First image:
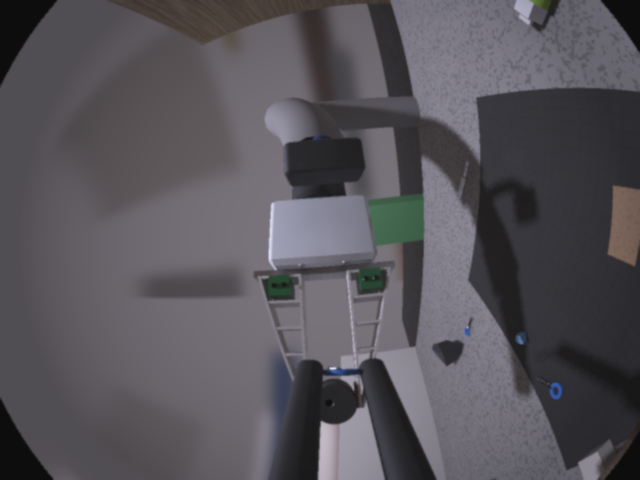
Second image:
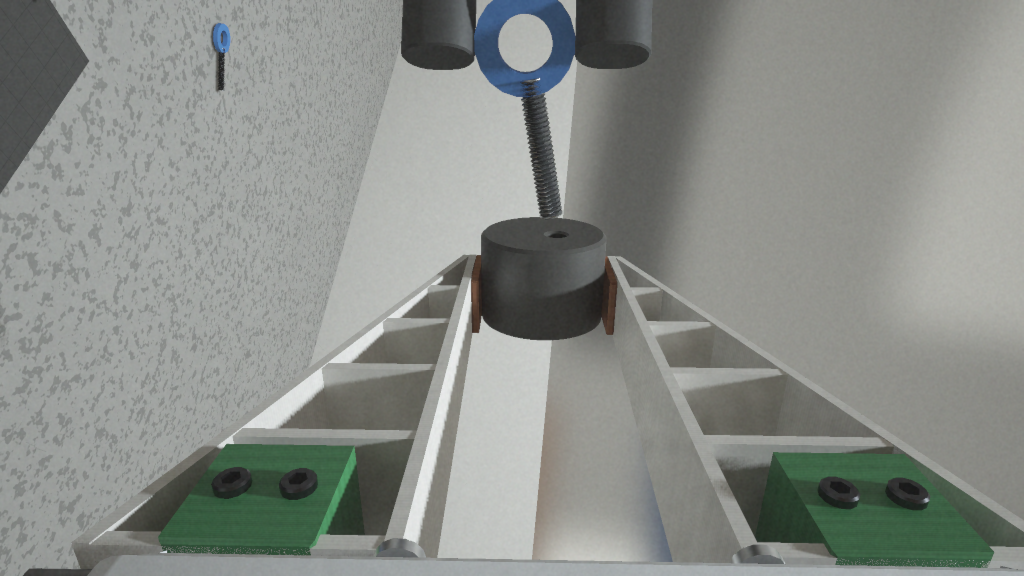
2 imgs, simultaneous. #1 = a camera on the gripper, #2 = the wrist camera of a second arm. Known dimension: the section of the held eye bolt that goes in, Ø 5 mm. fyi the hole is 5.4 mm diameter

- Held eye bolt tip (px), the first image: [330, 370]
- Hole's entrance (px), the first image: [329, 403]
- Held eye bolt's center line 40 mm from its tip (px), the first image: [344, 372]
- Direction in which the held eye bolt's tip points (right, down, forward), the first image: [-0.16, 0.50, 0.85]
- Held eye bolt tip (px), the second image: [551, 215]
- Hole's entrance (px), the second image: [556, 234]
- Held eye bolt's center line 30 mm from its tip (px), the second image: [528, 64]
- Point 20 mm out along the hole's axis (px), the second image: [559, 155]
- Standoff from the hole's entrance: 12.0 mm
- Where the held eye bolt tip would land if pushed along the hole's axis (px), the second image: [549, 269]
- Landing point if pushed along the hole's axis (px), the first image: [330, 367]
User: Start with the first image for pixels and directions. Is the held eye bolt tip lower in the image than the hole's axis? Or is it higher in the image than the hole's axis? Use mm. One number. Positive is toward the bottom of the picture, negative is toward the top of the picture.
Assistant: -26.9
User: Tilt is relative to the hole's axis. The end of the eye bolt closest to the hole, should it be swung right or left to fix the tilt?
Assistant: It should be swung right.
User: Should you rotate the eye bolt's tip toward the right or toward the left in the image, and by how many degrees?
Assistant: Toward the right, 10°
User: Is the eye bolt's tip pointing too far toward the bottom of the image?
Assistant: Yes
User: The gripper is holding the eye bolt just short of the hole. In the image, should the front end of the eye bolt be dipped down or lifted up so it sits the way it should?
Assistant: up
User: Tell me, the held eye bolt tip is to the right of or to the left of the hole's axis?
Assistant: Right
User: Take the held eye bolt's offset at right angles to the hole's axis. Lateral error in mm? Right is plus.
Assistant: 0.8 mm
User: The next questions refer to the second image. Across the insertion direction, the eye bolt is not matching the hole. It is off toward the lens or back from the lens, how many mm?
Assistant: Toward the lens, 26.9 mm.
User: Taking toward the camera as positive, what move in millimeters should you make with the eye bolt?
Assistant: -26.9 mm
